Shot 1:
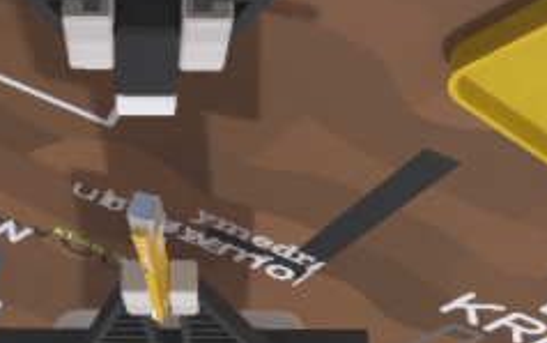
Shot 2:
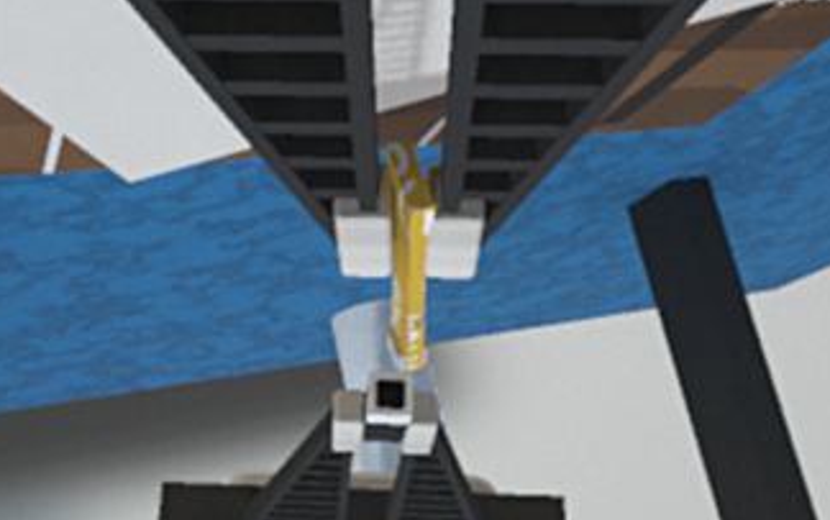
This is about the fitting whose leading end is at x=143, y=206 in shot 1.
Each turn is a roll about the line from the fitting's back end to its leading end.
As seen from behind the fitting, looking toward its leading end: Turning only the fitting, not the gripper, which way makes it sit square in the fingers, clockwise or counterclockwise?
Clockwise
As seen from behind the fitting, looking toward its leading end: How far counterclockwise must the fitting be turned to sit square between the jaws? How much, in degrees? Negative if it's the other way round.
-19.0
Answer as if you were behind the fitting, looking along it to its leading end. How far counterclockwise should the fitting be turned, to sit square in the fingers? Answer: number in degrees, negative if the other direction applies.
-19.0
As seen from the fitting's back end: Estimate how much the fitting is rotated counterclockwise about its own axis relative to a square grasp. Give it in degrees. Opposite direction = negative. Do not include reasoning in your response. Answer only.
19.0
